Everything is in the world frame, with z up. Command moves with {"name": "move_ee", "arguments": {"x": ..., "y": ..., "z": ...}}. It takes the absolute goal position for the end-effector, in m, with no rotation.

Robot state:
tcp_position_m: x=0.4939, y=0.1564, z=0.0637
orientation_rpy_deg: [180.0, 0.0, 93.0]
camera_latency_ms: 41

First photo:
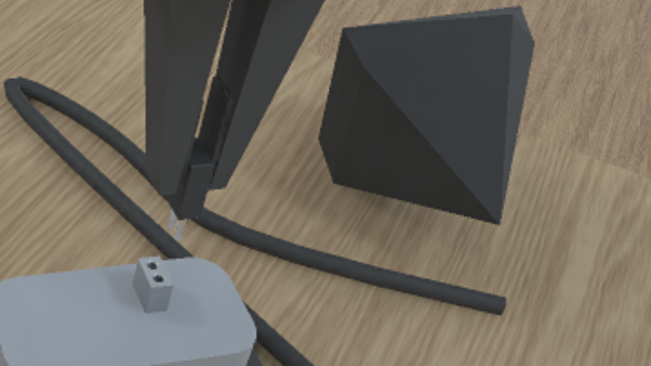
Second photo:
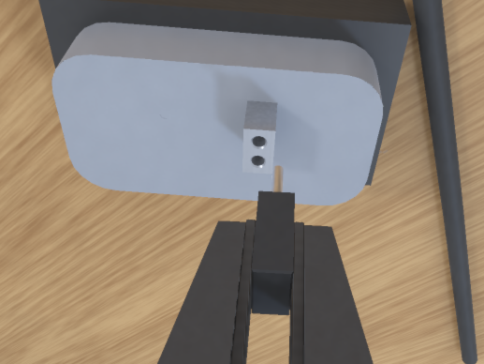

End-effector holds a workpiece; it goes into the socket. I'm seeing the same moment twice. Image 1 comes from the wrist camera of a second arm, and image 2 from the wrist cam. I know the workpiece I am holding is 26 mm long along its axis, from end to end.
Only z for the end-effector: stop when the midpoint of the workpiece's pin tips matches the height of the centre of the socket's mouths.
{"name": "move_ee", "arguments": {"x": 0.4939, "y": 0.1564, "z": 0.0527}}
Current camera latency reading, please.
41 ms
